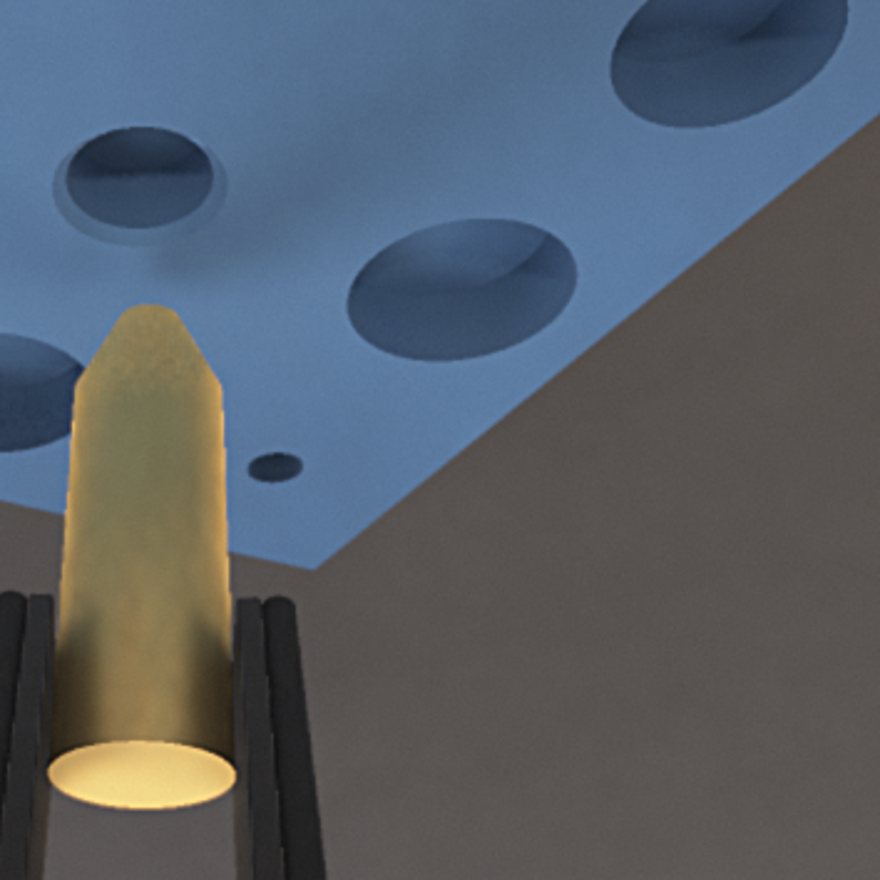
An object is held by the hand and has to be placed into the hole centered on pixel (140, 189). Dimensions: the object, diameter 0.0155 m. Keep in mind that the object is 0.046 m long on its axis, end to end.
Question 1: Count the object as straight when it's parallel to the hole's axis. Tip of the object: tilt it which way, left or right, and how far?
3° to the left
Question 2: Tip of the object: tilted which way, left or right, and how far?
3° to the right
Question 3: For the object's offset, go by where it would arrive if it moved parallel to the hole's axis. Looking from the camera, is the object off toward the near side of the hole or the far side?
Far side
